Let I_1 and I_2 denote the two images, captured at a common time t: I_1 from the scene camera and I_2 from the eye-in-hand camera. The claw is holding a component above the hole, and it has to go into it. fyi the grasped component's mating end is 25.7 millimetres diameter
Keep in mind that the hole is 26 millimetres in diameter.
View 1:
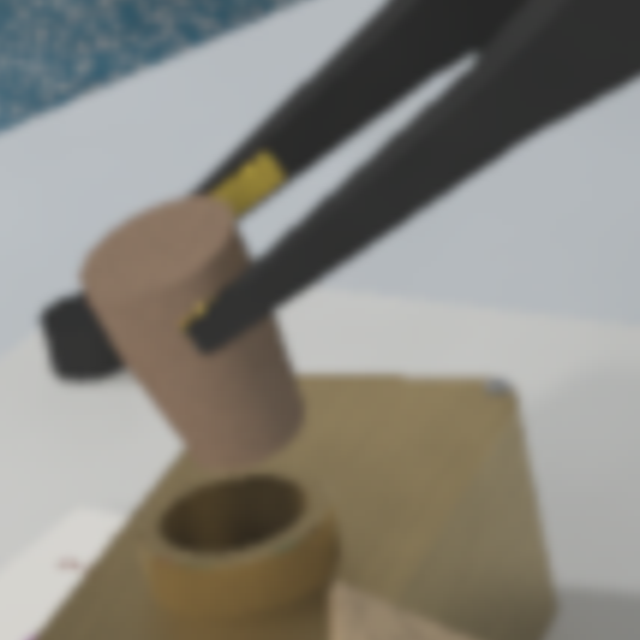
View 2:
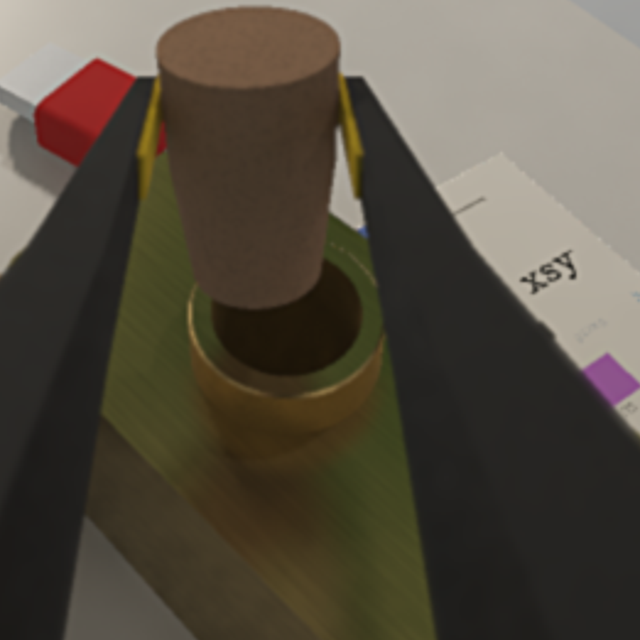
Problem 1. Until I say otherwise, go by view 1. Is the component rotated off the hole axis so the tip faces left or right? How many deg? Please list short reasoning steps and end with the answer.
Tip at (249,431)
30 mm back along its center line: (178,291)
If it were straight, that would be at (214,271)
The difference has a component of 39.3 px left
At about 6.14 px/mm, that's 39.3 / 6.14 = 6.4 mm
Its top leans asin(6.4 / 30) = 12° that way, so its tip points right
=> 12° right

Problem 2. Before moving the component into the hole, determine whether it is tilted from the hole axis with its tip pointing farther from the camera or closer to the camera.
Farther

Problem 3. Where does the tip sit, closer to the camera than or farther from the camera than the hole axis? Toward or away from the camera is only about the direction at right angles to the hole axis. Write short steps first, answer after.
View 1: tip at (249,431), hole at (233,513)
View 2: tip at (256,266), hole at (286,309)
Let g be the gap along the axis, d the offset away from view 1's camera, and s the offset to the right in view 1
s ≈ 5.6 mm
In view 1 it looks 12.6 mm out along the axis: 0.88 g + 0.47 d = 12.6
In view 2 it looks -4.8 mm across the axis (right is positive): 0.97 d - 0.24 s = -4.8
Solving: g = 16.2 mm, d = -3.6 mm
=> Closer
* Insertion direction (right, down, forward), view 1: [0.19, 0.93, 0.31]
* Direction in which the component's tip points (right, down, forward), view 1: [0.38, 0.83, 0.40]
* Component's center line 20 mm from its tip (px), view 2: (252,157)
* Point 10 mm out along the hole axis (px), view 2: (287,270)
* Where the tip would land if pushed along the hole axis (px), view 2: (257,330)
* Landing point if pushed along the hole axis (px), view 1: (268,516)

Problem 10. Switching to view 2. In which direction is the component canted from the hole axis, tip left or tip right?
Right

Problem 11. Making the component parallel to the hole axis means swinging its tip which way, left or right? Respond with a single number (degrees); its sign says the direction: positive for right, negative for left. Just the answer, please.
-2
